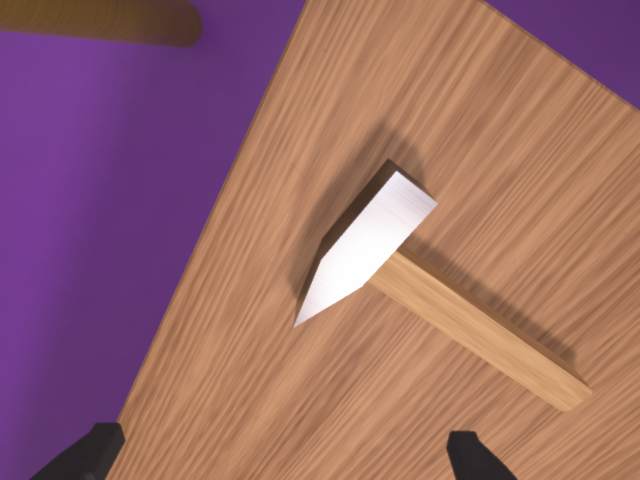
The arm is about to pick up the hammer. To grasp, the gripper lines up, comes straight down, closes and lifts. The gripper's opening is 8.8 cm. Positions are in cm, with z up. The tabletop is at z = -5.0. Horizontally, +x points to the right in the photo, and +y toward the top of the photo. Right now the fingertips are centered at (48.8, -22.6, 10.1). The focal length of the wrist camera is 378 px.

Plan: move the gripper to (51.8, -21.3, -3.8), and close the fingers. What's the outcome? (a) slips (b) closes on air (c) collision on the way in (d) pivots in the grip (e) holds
d
